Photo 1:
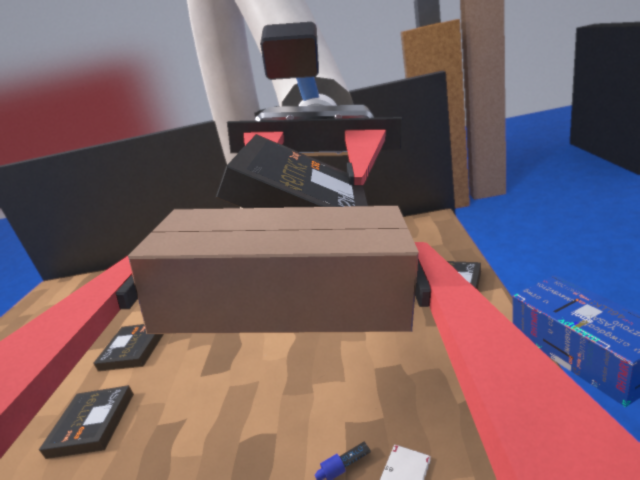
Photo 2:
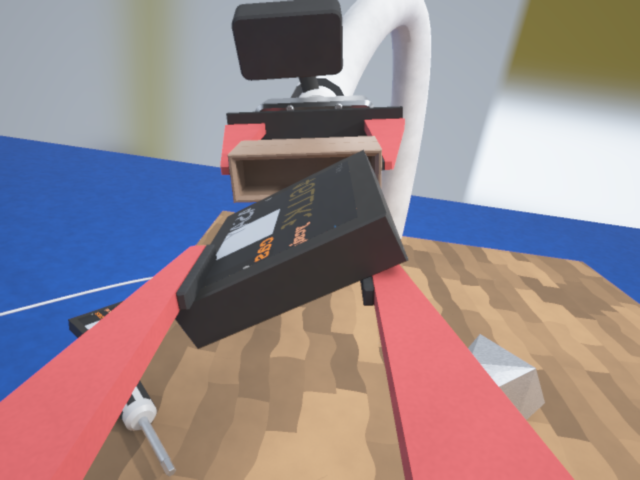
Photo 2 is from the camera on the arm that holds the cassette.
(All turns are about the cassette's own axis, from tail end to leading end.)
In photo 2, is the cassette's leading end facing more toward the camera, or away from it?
away

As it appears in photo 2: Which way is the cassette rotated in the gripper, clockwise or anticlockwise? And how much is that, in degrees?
25 deg anticlockwise

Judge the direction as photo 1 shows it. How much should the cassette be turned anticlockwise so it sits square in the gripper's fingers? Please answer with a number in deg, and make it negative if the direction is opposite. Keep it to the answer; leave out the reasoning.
25

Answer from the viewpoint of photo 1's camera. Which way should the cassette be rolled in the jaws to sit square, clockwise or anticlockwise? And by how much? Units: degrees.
25 deg anticlockwise
